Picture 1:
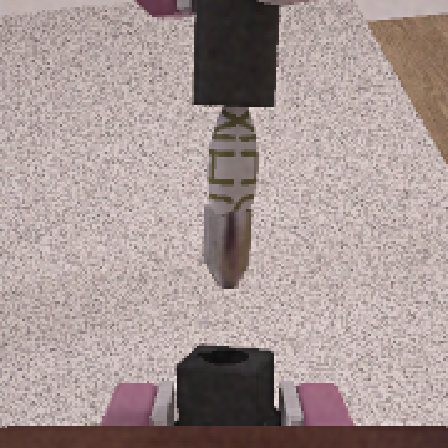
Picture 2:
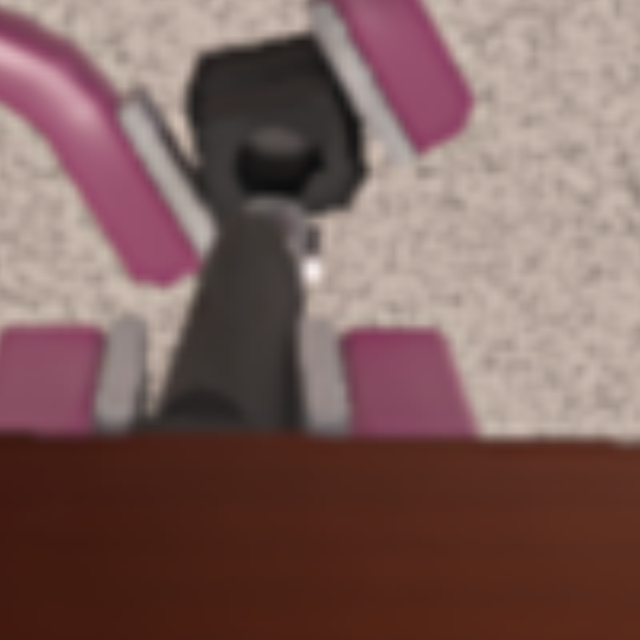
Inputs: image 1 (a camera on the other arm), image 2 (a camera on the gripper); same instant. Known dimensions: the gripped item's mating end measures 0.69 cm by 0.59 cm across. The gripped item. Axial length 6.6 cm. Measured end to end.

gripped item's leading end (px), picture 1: (228, 286)
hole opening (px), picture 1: (225, 357)
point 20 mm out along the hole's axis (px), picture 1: (223, 218)
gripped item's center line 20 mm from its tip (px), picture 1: (233, 142)
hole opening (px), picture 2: (273, 167)
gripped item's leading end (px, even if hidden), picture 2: (275, 220)
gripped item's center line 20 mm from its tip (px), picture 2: (255, 307)
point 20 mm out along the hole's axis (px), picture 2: (268, 237)
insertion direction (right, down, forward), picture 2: [0.05, -0.26, 0.96]
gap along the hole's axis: 10.1 mm
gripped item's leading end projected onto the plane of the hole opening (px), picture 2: (277, 186)
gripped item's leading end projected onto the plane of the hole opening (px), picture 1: (229, 353)
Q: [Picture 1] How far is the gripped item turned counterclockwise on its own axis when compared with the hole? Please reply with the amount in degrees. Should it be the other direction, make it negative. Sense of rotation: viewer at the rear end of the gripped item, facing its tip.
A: -13
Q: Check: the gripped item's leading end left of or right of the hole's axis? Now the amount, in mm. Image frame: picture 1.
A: 0.5 mm right
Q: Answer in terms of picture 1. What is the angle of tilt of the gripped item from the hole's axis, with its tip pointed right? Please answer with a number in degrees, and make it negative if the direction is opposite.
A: -3
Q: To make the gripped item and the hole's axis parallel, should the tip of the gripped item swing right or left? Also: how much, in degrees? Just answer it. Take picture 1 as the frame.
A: 3 degrees right
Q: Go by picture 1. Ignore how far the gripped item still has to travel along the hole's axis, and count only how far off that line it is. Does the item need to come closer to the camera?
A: Yes.
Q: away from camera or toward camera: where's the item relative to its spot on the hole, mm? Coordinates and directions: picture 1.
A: away from camera, 1.6 mm
